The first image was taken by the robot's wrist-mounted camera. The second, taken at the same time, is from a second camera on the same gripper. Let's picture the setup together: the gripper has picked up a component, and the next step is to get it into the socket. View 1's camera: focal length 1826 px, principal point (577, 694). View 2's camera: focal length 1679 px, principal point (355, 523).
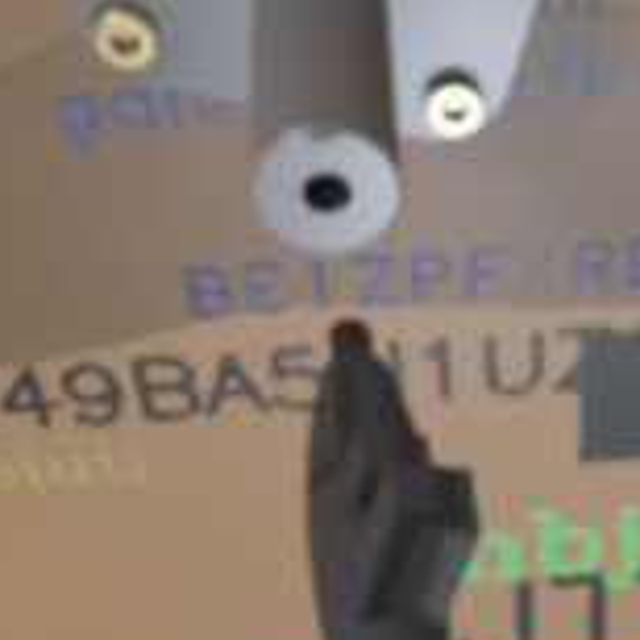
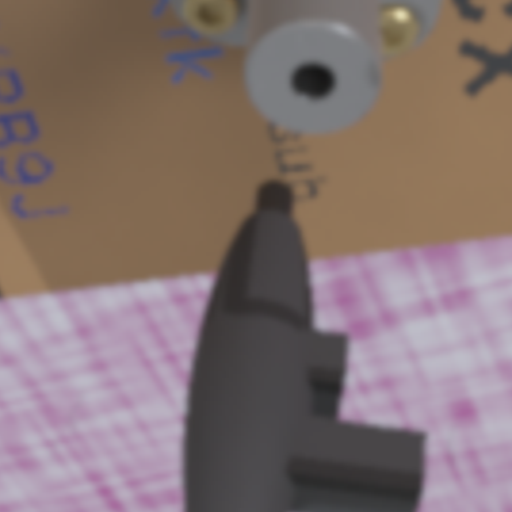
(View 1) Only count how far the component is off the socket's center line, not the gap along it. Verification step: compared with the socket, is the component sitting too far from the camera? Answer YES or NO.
YES
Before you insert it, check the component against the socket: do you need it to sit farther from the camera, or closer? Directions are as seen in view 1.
Closer
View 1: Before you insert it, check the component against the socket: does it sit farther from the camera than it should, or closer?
Farther
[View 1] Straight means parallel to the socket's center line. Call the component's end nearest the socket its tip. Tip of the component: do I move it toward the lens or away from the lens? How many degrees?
Away from the lens, 4°
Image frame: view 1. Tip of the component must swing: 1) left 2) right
2
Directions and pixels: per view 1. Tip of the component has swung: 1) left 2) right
1
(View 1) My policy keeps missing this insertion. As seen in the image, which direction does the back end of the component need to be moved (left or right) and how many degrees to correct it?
Left, 3 degrees
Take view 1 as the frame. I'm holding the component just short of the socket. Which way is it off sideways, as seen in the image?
Right.
